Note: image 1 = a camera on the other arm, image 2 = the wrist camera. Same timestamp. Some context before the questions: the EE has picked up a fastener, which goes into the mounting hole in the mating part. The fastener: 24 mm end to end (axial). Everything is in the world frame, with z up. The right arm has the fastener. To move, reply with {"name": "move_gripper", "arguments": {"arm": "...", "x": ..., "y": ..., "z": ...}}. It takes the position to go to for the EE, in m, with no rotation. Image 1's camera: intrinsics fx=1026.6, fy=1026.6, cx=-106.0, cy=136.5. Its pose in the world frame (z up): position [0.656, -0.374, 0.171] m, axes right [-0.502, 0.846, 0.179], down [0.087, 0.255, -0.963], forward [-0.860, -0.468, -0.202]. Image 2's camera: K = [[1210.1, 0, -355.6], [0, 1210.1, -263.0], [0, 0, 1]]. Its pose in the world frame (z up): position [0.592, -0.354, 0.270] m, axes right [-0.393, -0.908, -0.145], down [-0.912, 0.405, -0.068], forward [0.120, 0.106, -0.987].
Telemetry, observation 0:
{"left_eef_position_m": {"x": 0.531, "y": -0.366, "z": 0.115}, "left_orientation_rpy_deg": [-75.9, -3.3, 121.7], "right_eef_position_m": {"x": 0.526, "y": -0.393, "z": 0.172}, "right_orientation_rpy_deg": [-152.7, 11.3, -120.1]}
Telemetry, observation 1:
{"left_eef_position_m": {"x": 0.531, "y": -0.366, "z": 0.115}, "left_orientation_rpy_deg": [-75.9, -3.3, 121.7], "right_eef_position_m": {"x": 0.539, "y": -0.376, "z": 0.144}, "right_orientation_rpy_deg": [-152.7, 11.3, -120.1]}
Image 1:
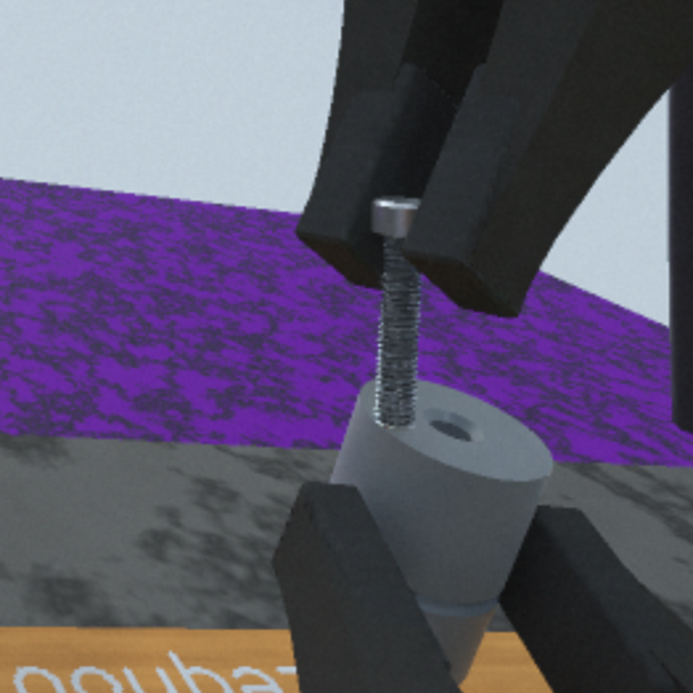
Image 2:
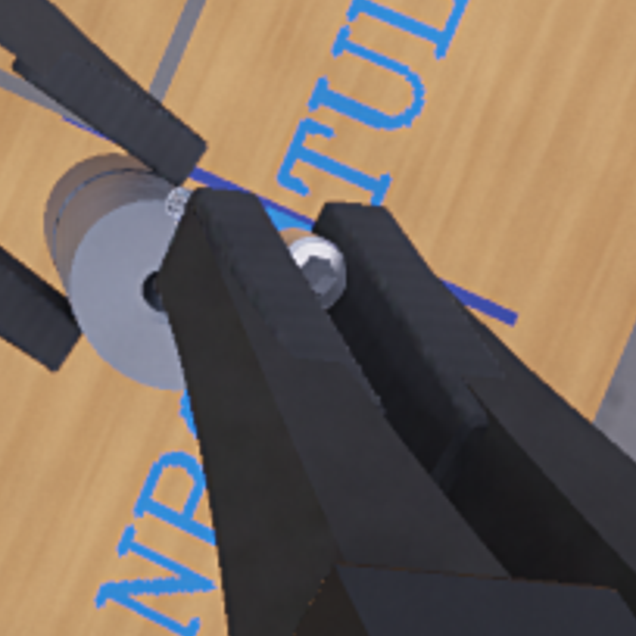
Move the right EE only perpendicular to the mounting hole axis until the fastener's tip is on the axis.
{"name": "move_gripper", "arguments": {"arm": "right", "x": 0.531, "y": -0.370, "z": 0.145}}

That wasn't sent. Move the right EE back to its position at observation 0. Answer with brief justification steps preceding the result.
Now at {"x": 0.539, "y": -0.376, "z": 0.144}
Move by {"x": -0.013, "y": -0.017, "z": 0.028}
x: 0.539 - 0.013 = 0.526
y: -0.376 - 0.017 = -0.393
z: 0.144 + 0.028 = 0.172
Answer: {"name": "move_gripper", "arguments": {"arm": "right", "x": 0.526, "y": -0.393, "z": 0.172}}
